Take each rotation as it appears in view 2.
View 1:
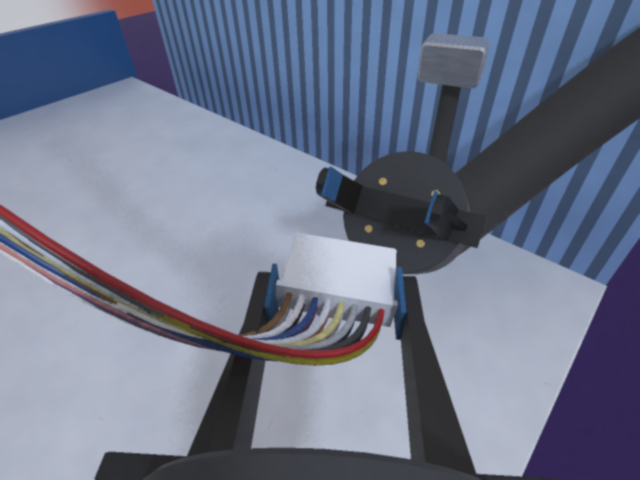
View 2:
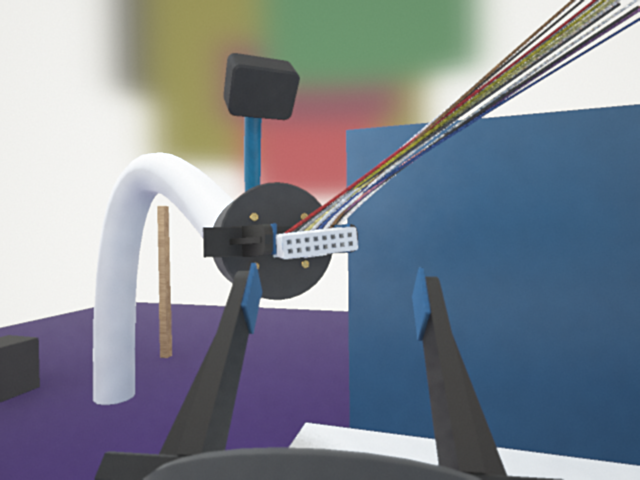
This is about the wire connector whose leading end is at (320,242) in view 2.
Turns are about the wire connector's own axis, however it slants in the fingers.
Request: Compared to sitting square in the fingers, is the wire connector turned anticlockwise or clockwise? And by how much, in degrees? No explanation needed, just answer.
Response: anticlockwise, 6°
